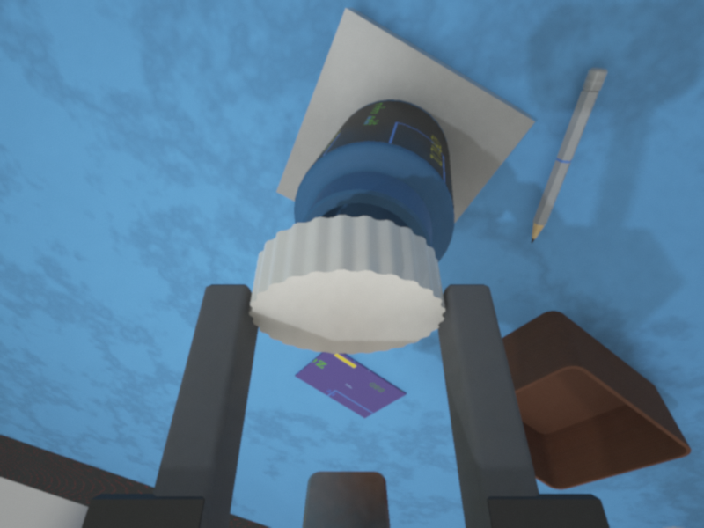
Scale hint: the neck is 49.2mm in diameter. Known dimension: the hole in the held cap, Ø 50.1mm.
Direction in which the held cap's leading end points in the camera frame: [0.00, -0.83, 0.55]
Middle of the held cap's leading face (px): [347, 273]
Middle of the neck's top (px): [362, 253]
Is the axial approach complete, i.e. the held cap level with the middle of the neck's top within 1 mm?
No
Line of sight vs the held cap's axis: 58°
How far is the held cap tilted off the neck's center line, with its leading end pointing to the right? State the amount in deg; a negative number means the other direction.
-15
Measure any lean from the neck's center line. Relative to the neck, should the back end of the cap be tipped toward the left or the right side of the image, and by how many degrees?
Toward the left side, 15 degrees
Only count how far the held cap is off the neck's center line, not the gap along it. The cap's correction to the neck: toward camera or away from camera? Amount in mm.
Away from camera, 6 mm.
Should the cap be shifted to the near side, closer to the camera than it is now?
No
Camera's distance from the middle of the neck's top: 13.2 cm
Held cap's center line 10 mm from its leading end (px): [347, 302]
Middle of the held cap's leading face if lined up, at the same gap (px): [352, 289]
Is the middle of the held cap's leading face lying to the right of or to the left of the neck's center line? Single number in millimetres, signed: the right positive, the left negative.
-3
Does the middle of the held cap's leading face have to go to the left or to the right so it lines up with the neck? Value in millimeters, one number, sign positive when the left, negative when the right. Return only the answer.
-3
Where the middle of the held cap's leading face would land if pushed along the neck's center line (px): [359, 239]
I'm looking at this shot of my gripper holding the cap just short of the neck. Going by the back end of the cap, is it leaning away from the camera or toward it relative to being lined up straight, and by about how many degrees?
Away from the camera, 18°
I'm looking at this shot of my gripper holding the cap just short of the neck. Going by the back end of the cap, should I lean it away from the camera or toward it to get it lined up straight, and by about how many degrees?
Toward the camera, 18°
